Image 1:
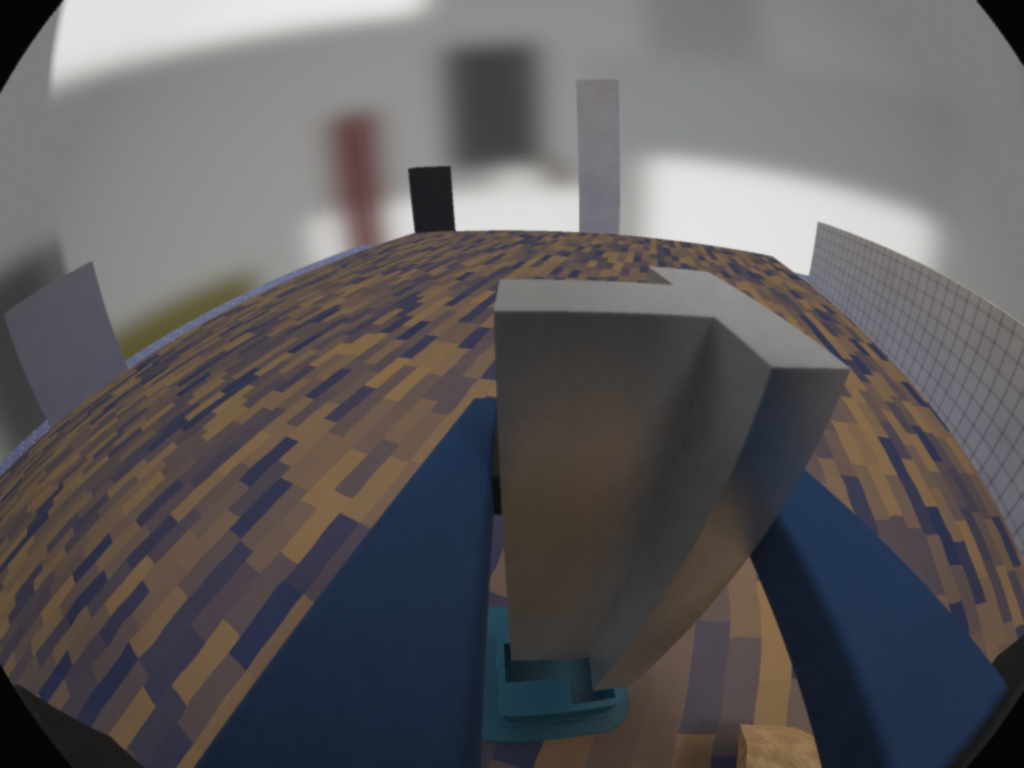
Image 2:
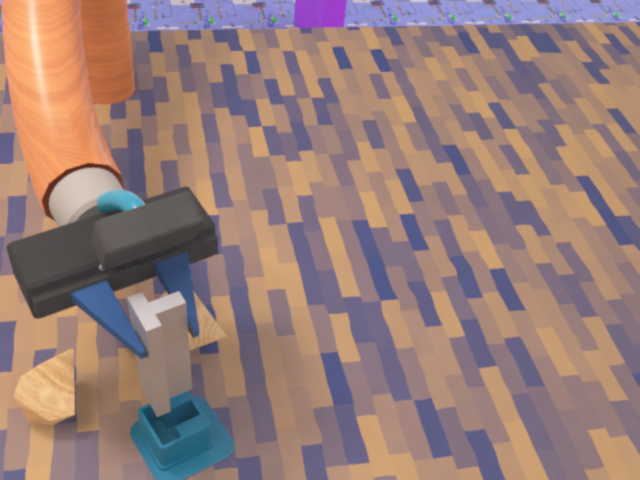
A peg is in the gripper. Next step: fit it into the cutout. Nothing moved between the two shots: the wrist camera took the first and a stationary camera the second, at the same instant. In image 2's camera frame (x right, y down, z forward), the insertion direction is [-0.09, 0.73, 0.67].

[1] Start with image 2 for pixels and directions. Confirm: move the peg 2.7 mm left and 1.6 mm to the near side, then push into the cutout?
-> Not yet. That move goes the wrong way. Turn the peg 3° counterclockwise, as seen from its back end. Shift the peg 2.7 mm right and 1.6 mm to the near side. Then guide it straight in.
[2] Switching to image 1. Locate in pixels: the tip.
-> (568, 641)
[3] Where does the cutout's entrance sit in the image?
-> (556, 659)
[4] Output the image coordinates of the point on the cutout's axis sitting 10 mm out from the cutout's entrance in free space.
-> (557, 651)
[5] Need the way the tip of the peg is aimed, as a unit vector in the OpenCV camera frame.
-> [0.00, 0.87, 0.50]
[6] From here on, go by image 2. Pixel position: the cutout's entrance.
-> (174, 417)
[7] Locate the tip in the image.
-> (168, 391)
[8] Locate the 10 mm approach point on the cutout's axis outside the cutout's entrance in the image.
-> (173, 408)
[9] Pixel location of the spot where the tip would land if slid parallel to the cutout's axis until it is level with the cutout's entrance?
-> (170, 415)
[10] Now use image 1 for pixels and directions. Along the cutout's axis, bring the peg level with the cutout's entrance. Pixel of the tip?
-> (562, 665)
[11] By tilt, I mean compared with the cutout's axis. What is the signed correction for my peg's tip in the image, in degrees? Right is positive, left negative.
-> 2°
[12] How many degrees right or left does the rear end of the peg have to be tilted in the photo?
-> 2° left.
